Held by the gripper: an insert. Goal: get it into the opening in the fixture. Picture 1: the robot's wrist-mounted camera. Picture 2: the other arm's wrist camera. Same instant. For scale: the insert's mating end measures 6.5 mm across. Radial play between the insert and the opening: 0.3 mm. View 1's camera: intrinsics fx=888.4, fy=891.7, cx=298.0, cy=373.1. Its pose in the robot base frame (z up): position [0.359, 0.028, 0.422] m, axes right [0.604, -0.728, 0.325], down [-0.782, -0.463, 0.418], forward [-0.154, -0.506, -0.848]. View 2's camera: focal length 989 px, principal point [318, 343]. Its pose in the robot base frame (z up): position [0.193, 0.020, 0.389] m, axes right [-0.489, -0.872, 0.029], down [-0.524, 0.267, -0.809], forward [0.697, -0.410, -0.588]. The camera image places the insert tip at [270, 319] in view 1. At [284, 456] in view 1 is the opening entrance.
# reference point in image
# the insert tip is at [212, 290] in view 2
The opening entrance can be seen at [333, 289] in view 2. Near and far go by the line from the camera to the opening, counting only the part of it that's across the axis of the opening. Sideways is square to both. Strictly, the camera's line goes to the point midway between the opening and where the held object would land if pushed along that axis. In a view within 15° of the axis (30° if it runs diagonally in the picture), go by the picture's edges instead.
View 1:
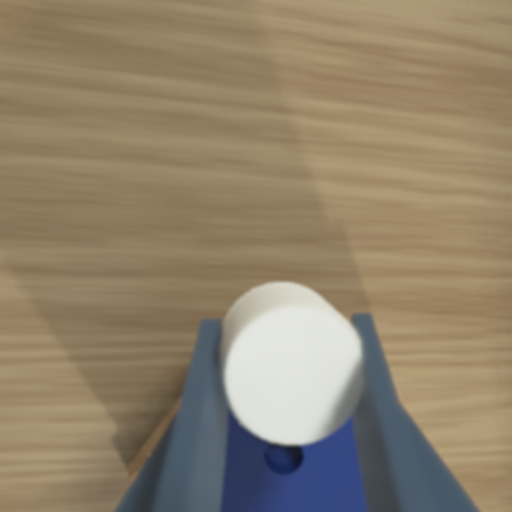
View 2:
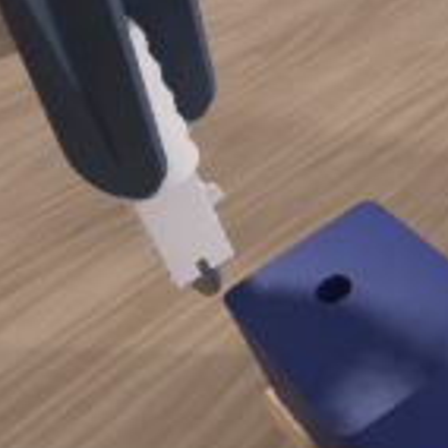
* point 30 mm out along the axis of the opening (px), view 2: [276, 160]
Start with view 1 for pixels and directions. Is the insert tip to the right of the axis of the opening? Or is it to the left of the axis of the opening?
left
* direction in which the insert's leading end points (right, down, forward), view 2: [0.30, 0.70, 0.65]
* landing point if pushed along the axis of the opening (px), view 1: [270, 319]
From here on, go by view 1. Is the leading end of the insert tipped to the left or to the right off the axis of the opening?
left
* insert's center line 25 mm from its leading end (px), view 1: [279, 340]
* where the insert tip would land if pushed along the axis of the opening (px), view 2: [212, 291]
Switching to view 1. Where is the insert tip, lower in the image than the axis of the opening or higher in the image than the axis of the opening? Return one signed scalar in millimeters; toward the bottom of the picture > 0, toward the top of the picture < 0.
-24.9
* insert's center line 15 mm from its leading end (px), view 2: [181, 229]
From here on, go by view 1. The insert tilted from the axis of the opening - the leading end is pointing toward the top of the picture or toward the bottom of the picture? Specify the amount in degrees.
1° down
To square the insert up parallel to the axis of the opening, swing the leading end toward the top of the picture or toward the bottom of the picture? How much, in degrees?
1° up
